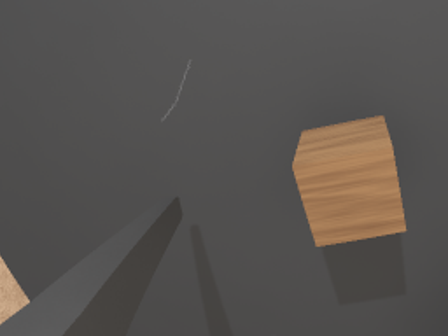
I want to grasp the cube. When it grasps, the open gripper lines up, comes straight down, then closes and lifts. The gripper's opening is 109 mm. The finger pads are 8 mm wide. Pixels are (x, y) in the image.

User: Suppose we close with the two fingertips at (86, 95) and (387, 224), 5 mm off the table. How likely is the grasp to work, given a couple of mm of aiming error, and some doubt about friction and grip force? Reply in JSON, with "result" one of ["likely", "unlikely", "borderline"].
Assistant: {"result": "unlikely"}
